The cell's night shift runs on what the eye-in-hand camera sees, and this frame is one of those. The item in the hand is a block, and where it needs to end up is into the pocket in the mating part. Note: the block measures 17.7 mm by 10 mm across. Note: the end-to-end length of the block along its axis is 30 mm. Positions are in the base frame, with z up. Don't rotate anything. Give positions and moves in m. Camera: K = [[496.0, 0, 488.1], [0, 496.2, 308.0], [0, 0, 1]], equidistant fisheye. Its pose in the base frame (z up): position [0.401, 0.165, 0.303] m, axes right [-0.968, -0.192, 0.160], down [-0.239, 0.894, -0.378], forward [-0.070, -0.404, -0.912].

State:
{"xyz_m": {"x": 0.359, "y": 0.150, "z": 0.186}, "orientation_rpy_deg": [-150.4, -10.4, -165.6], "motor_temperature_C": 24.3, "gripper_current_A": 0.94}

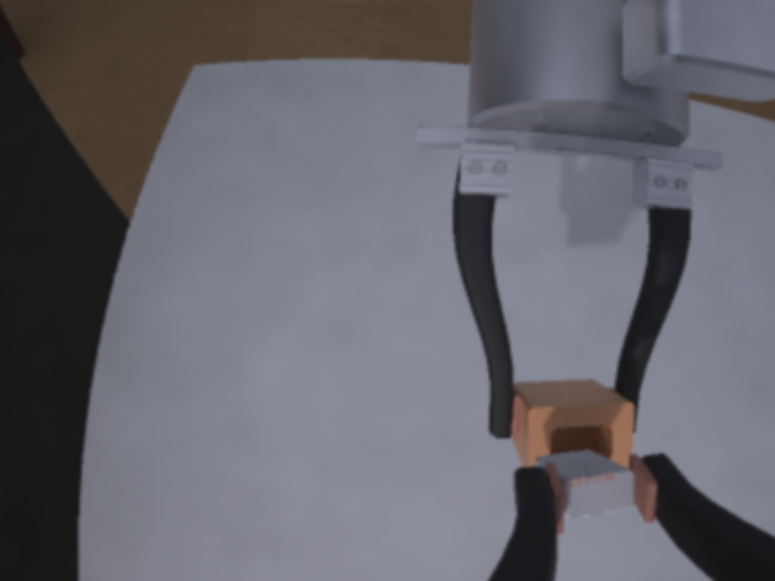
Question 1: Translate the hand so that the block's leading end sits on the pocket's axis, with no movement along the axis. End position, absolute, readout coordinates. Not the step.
{"x": 0.352, "y": 0.145, "z": 0.188}
